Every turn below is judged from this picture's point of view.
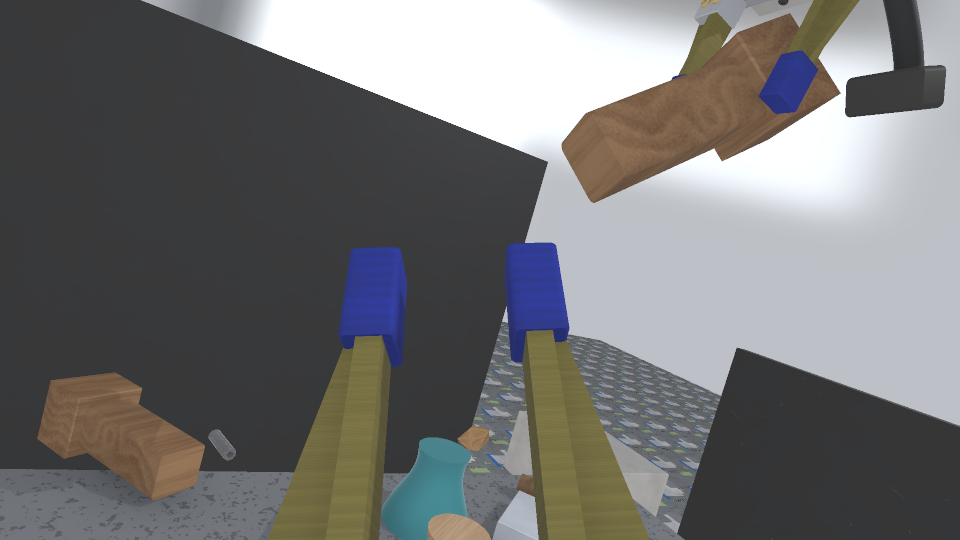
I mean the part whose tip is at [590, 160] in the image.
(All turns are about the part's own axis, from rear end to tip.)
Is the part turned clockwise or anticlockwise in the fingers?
anticlockwise
